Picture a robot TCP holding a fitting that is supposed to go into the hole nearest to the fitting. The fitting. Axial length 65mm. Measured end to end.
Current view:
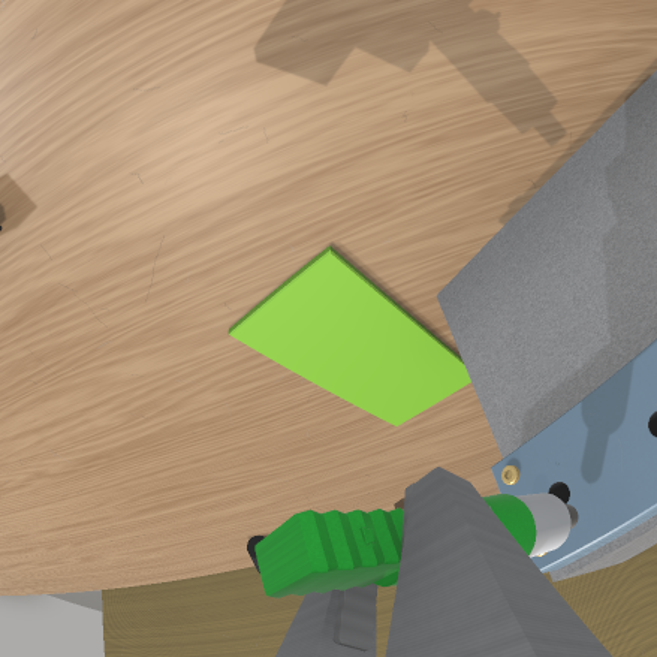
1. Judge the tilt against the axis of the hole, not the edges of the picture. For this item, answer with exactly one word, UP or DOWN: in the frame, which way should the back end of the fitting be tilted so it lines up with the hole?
UP
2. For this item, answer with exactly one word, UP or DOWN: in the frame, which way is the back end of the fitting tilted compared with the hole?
DOWN
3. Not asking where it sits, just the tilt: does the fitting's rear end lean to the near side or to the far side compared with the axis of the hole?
Near side
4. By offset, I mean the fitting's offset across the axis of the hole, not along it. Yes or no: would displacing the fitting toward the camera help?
No
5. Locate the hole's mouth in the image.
(558, 494)
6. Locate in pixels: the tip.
(567, 516)
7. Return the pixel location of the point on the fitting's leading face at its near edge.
(578, 516)
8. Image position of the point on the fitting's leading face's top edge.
(567, 504)
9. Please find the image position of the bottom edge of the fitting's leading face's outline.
(567, 529)
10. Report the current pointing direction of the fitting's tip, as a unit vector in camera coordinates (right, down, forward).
[0.68, 0.25, 0.69]
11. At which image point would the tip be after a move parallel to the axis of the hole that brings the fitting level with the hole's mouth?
(582, 515)
